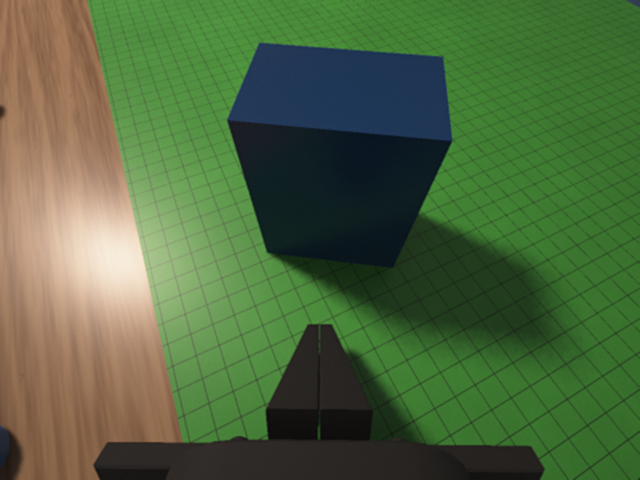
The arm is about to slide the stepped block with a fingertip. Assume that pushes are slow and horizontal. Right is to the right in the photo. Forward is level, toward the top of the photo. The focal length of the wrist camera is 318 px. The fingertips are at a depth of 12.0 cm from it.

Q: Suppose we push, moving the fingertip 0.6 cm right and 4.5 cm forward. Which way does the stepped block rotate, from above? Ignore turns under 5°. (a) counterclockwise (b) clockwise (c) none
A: c

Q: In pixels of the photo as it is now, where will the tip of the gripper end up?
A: (334, 234)

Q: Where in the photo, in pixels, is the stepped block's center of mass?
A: (340, 156)

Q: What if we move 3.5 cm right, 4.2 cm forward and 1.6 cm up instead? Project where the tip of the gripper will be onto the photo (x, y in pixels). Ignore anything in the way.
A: (407, 220)

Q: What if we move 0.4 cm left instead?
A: (310, 336)

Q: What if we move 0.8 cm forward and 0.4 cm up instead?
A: (319, 311)
